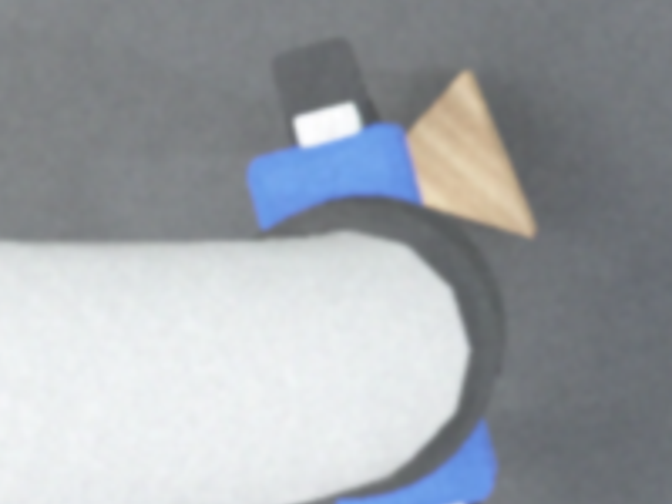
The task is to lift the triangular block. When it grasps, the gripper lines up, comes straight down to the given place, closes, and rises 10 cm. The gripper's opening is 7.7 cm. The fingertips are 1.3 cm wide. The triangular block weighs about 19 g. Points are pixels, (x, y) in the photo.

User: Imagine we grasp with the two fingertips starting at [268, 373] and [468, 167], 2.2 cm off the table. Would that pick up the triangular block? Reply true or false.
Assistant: false
